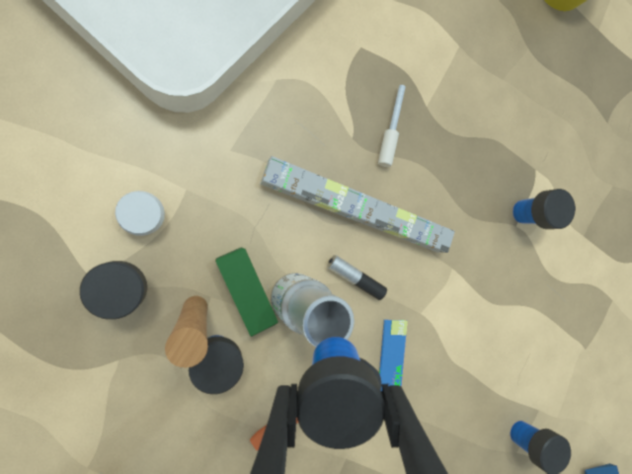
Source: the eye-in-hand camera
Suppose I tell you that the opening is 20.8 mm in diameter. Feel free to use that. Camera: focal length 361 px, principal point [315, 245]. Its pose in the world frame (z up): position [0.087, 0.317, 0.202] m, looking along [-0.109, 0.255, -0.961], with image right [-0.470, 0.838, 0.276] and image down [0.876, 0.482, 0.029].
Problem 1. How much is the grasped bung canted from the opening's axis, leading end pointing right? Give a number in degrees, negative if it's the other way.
16
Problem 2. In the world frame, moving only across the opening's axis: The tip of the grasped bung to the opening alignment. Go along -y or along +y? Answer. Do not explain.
-y
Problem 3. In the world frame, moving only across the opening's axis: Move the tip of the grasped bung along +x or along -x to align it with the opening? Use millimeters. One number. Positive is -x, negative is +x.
10
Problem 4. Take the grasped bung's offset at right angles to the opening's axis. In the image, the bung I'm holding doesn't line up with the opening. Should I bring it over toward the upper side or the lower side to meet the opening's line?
upper
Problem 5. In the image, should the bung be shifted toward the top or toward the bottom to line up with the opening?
Toward the top
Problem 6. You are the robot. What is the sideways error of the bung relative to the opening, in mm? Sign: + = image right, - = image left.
-4 mm
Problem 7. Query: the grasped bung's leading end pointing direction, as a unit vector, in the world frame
[-0.33, 0.12, -0.94]
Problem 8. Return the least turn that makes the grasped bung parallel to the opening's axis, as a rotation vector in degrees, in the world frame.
[-7, -19, 0]
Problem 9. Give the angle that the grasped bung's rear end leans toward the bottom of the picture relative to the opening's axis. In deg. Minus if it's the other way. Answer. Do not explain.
13
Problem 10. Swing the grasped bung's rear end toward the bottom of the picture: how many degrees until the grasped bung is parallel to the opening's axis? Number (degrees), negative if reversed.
-13
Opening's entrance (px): [329, 323]
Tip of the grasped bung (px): [335, 357]
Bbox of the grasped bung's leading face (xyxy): [313, 337, 357, 376]
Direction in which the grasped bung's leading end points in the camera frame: [0.00, -0.26, 0.97]
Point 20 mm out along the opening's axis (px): [344, 334]
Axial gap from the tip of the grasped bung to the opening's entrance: 19 mm
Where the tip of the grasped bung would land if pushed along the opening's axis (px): [321, 344]
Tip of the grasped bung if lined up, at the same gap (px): [343, 333]
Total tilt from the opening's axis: 21°
